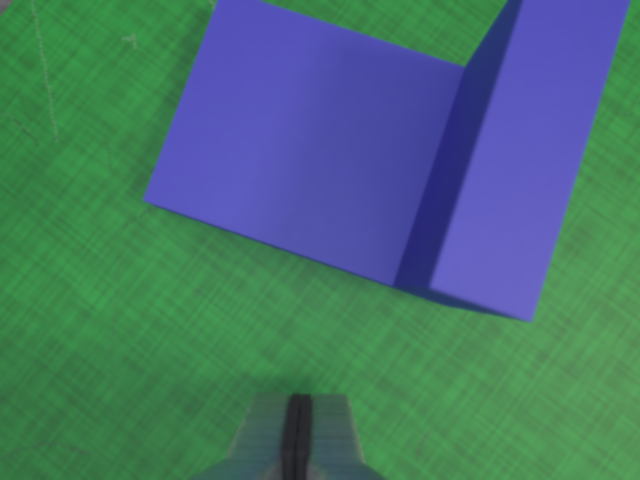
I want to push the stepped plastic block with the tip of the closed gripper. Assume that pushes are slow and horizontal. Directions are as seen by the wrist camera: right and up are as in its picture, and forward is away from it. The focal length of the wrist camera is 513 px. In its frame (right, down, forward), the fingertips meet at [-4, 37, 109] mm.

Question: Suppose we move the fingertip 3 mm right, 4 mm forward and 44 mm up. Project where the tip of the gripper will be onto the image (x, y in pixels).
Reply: [317, 210]

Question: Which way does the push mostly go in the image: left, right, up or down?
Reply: up

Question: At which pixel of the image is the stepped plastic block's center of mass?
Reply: [389, 155]

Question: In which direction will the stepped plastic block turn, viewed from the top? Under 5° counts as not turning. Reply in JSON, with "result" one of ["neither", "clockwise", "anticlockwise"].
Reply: {"result": "clockwise"}
